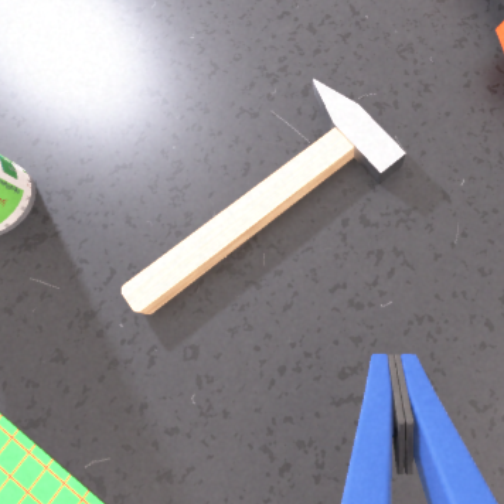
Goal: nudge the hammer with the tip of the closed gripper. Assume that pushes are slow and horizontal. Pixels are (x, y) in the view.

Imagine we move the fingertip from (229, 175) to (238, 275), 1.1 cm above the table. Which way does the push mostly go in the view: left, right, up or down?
down

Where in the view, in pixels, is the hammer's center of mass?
(346, 143)

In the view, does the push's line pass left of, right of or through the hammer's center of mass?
Left of it

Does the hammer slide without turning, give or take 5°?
No.
